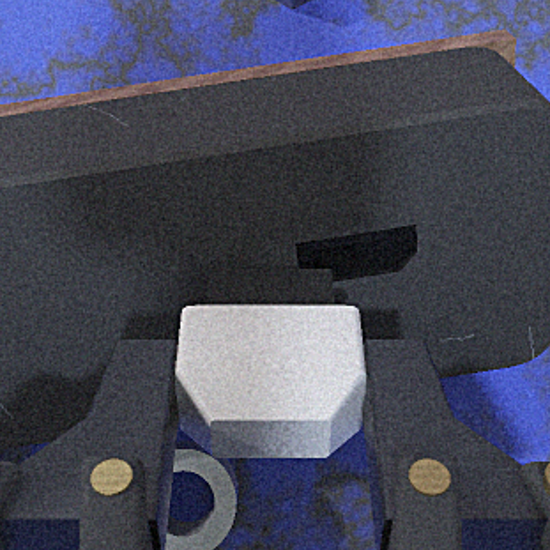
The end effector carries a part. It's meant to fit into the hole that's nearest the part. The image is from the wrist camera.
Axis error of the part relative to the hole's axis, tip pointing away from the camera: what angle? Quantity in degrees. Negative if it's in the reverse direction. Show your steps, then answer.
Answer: Tip at (270, 286)
20 mm back along its center line: (270, 387)
If it were straight, that would be at (286, 369)
The difference has a component of 14.8 px away from the camera
At about 5.79 px/mm, that's 14.8 / 5.79 = 2.6 mm
Its rear end leans asin(2.6 / 20) = 7° that way, so its tip points towards the camera
=> -7
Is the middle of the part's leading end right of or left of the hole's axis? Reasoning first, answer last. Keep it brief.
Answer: Tip at (270, 286), hole at (357, 256)
Gap along the axis ≈ 1.4 mm
Pushed straight in, it lands at (269, 281)
Its miss has a component of 91.8 px left
Scale that way ≈ 6.47 px/mm
Offset = 91.8 / 6.47 = 14.2 mm
=> Left
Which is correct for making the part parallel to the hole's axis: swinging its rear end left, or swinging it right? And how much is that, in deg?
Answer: Right, 8 deg
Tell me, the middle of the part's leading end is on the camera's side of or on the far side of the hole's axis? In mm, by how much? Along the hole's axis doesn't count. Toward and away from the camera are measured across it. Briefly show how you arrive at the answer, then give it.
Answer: Tip at (270, 286), hole at (357, 256)
Gap along the axis ≈ 1.4 mm
Pushed straight in, it lands at (269, 281)
Its miss has a component of 0.8 px away from the camera
Scale that way ≈ 5.39 px/mm
Offset = 0.8 / 5.39 = 0.1 mm
=> Far side, 0.1 mm
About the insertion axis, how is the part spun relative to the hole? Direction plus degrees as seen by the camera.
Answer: CW 6°
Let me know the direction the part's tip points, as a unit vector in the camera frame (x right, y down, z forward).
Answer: [0.00, -0.62, 0.78]
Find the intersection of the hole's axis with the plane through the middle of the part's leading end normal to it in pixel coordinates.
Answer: (359, 261)
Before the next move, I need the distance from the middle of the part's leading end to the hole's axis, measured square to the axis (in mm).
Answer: 14.2 mm
